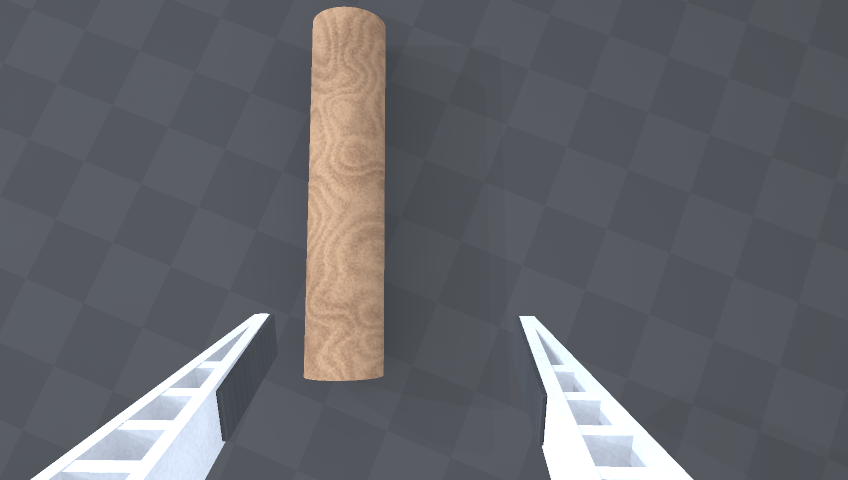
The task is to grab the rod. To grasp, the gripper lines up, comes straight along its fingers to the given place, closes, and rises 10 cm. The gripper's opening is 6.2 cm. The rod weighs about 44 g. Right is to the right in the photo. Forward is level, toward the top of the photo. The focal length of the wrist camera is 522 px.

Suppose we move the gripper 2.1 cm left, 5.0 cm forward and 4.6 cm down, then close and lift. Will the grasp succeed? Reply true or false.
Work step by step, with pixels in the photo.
Open fingertips: (263, 190) and (433, 191)
Their height above the table: 1.2 cm
Way in: clear.
The fingers overlap it by 2.0 cm from their tips.
Width at the pads: 2.6 cm
Once gripped, the pads press on it head-on.
Weight: about 44 g
Center of mass: (347, 193)
The pads can hold that.
Answer: true

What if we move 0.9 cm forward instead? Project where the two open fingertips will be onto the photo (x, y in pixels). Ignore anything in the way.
(277, 299) and (512, 301)

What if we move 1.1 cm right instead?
(318, 334) and (556, 336)
